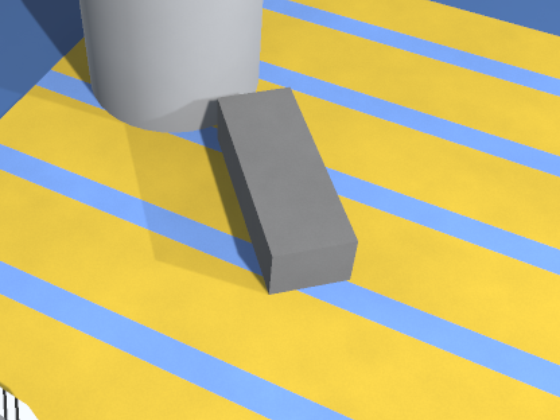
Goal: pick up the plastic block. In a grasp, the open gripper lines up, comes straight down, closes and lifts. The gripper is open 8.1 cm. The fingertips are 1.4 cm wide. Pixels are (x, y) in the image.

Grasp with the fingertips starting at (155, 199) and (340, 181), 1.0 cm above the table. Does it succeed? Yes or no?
Yes
